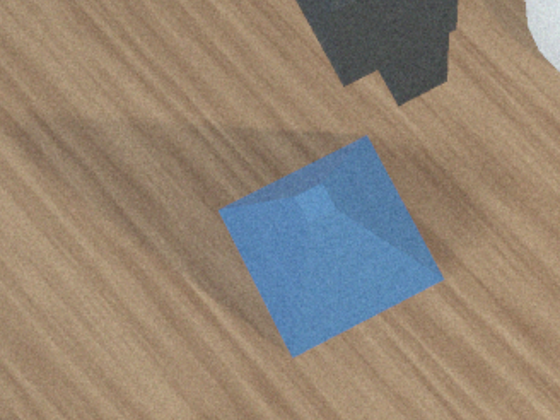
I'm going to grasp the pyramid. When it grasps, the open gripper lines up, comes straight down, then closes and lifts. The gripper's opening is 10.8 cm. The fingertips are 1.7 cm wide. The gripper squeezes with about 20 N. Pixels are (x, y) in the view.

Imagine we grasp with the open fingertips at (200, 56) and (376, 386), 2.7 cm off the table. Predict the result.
It's held firmly, and lifts cleanly.
